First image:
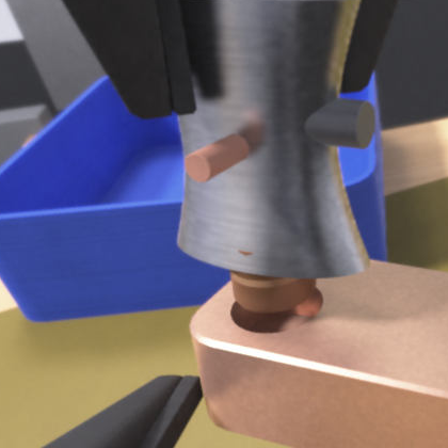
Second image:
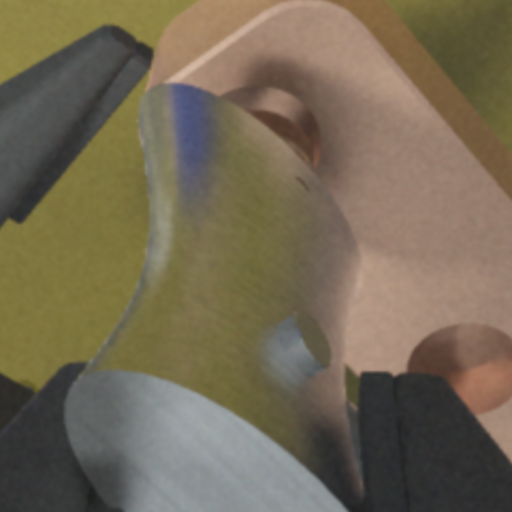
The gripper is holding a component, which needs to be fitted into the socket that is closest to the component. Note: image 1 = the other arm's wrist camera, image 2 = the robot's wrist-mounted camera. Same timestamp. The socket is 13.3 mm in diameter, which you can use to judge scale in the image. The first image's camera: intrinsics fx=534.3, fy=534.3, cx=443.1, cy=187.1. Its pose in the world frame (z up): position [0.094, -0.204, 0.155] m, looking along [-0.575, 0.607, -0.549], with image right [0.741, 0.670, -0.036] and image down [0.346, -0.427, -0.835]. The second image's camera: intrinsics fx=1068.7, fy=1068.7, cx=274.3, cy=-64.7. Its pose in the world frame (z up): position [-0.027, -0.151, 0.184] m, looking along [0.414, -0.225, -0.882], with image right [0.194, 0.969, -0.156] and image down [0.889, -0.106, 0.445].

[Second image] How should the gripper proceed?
It's lined up and straight, so slide it straight in.
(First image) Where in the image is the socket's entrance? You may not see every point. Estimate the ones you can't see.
(277, 304)
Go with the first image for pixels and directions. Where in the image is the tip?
(276, 289)
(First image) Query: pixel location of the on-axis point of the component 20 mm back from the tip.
(260, 163)
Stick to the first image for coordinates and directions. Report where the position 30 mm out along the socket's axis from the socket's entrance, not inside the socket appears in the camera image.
(254, 108)
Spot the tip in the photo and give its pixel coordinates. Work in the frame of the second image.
(255, 158)
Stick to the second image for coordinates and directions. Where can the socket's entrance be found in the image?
(256, 143)
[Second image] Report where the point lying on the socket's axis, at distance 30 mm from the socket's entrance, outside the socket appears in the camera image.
(246, 361)
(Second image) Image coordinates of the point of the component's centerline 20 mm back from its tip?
(249, 295)
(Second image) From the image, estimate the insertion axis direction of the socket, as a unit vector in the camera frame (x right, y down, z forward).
[0.01, -0.36, 0.93]
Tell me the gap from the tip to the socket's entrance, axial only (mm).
2.6
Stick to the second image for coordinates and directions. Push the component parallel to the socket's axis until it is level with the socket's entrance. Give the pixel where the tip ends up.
(256, 143)
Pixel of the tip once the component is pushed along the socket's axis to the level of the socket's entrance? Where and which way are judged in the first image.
(277, 304)
